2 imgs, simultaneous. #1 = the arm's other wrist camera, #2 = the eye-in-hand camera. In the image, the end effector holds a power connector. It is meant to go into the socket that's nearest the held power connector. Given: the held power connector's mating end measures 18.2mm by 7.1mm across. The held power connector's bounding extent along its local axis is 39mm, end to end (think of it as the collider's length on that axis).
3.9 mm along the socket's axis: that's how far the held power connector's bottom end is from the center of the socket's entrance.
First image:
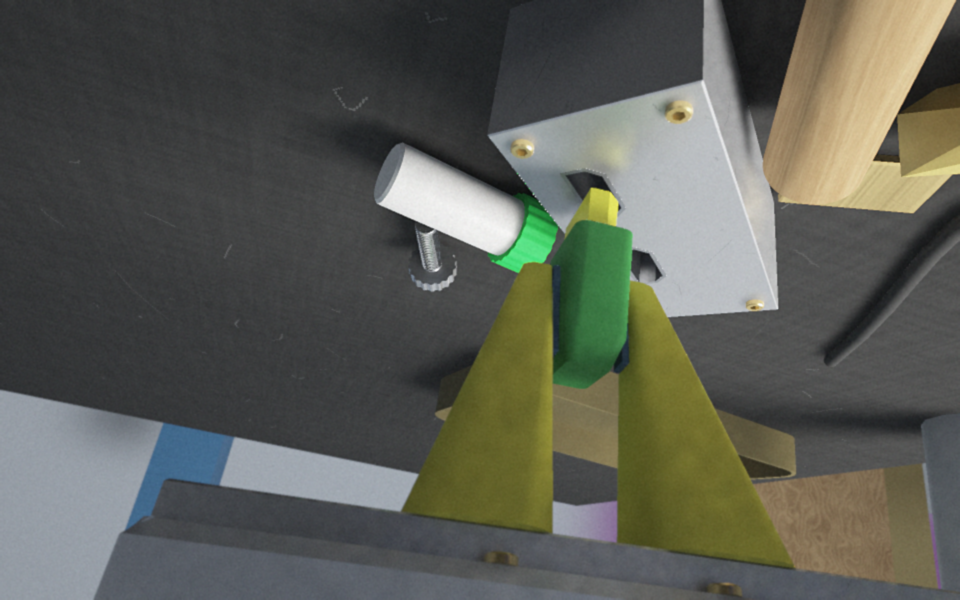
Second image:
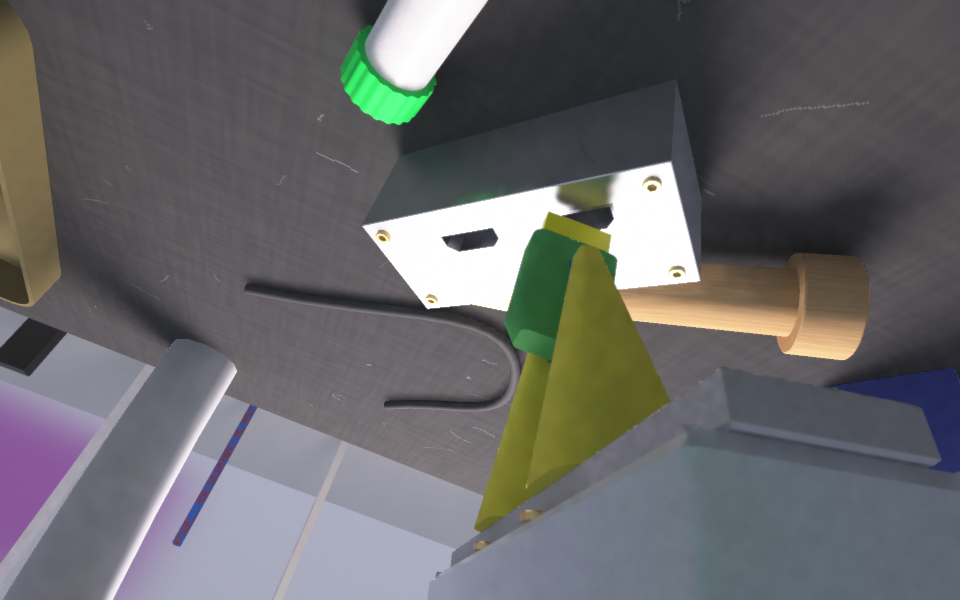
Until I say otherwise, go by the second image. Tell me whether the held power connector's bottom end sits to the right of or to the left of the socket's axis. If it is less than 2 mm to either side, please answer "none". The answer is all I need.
none
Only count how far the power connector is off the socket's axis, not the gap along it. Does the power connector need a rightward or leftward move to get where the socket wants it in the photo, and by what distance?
Rightward, 0.9 mm
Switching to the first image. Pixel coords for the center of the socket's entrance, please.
[596, 195]
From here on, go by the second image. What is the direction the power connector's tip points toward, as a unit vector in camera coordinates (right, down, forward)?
[0.25, -0.77, 0.59]
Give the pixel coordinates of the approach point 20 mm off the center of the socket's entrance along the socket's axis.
[569, 276]
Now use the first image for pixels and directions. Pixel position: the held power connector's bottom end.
[592, 211]
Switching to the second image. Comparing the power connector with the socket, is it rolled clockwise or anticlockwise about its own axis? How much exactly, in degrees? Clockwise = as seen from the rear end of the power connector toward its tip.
Clockwise, 40.4°
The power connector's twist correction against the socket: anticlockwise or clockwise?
The twist correction is anticlockwise.
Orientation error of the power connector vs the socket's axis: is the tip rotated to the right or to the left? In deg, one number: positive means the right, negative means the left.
+0.2
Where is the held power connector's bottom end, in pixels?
[575, 230]
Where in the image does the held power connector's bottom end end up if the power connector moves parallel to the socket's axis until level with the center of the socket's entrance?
[577, 220]
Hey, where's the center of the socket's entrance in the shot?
[580, 222]
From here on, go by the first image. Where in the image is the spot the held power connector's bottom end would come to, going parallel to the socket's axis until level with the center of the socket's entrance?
[594, 197]
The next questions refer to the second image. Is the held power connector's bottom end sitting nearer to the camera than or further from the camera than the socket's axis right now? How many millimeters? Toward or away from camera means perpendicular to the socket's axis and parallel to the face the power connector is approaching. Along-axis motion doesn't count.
Nearer, 0.4 mm
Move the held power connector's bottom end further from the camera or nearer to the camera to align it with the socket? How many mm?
Further, 0.4 mm
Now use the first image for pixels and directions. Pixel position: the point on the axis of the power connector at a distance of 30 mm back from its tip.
[581, 334]
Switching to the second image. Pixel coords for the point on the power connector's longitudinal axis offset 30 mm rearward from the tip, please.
[556, 317]
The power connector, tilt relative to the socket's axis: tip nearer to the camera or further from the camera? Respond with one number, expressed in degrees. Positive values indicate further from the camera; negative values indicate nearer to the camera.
0.0
